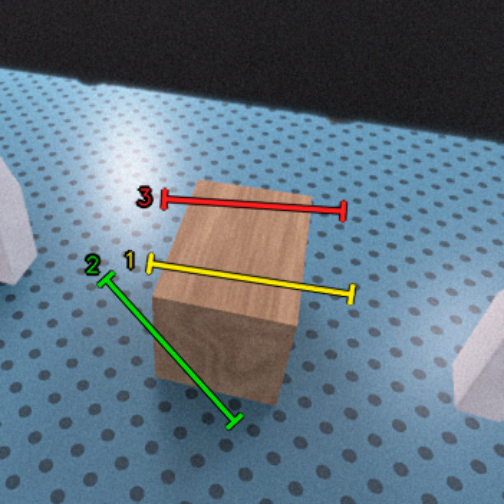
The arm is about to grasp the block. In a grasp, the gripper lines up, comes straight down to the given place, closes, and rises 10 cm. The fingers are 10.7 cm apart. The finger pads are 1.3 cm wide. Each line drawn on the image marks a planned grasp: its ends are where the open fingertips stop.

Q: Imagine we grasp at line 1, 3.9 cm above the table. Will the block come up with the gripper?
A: Yes.
